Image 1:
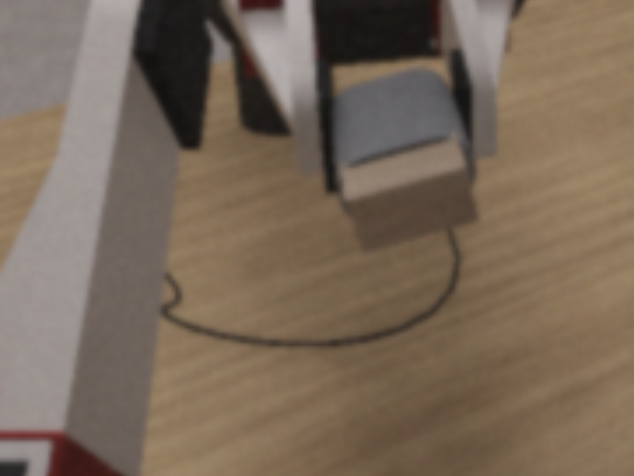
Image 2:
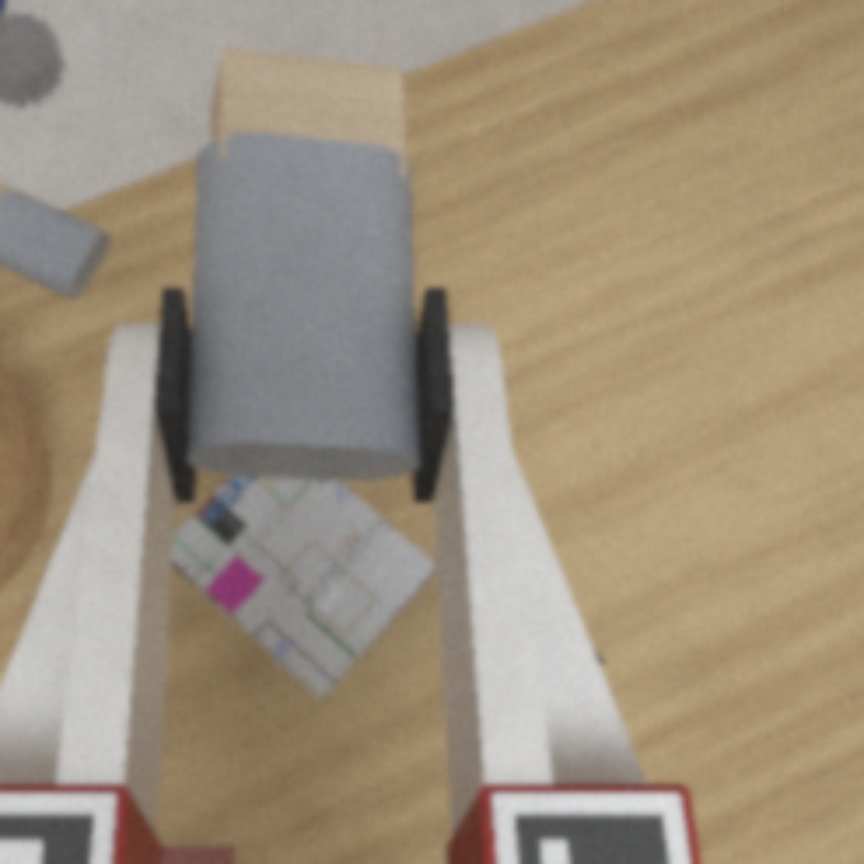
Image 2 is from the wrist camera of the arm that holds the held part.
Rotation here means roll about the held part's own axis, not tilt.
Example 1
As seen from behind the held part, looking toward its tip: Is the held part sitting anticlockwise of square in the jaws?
no
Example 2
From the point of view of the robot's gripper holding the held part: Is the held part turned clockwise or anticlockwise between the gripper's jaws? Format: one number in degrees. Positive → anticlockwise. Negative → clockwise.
-11
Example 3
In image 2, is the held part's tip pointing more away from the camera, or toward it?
away
